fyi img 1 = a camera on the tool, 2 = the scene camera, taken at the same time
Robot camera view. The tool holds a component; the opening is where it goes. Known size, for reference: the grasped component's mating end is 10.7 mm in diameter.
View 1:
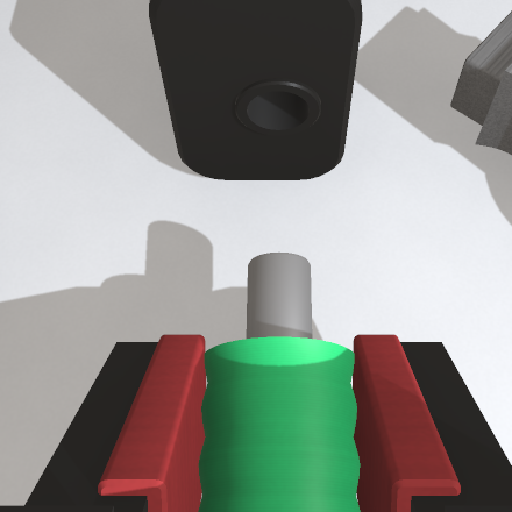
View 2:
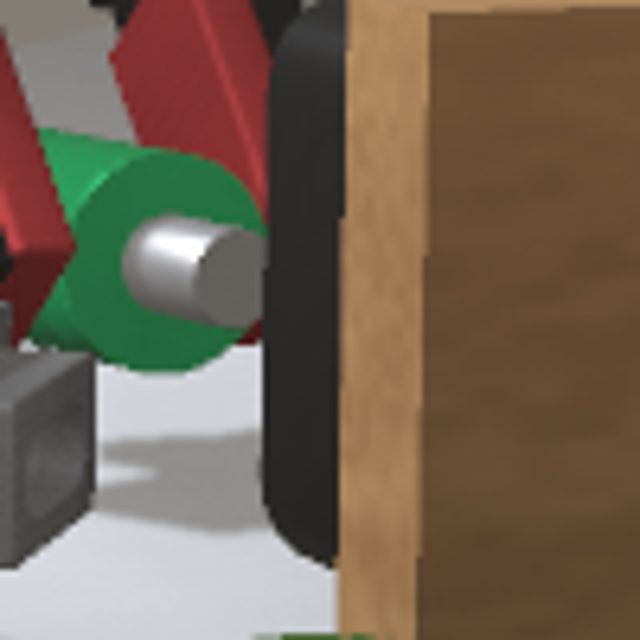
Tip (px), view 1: (279, 264)
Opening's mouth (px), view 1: (278, 111)
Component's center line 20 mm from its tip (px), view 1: (279, 382)
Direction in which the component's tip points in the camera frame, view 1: [0.00, -0.88, 0.47]
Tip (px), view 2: (237, 279)
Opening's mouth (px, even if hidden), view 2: (376, 293)
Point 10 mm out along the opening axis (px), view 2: (329, 277)
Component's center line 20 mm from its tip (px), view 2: (152, 260)
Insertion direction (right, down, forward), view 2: [0.57, 0.14, -0.81]
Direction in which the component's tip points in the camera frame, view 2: [0.57, 0.09, -0.81]
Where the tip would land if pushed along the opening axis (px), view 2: (373, 326)
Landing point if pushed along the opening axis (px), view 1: (279, 122)
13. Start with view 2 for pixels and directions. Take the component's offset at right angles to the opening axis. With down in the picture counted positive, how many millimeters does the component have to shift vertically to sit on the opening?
-3.2 mm
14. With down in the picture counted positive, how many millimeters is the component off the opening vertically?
3.2 mm
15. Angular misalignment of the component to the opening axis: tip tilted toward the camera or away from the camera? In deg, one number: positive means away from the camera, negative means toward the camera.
-1
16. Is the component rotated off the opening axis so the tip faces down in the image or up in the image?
Up
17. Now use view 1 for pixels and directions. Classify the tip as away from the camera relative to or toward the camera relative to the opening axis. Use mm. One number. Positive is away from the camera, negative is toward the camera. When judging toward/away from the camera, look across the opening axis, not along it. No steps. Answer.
3.3
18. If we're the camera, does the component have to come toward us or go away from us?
toward us
